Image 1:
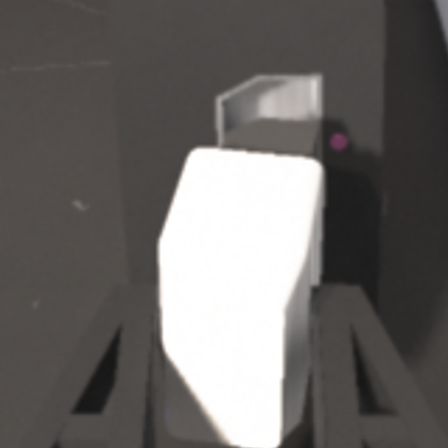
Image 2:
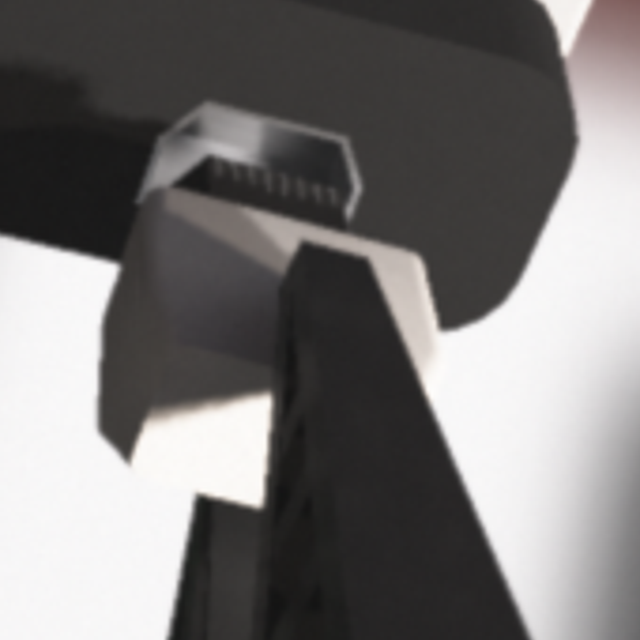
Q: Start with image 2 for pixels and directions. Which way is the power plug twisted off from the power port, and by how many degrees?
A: Clockwise, 2°
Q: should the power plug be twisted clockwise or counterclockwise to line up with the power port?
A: counterclockwise
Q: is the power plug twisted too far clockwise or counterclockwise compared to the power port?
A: clockwise
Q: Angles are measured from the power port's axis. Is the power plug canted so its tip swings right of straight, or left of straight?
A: Left
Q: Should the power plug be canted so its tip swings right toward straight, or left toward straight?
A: Right
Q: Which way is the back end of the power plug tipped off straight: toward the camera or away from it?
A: The back end is tipped toward the camera.
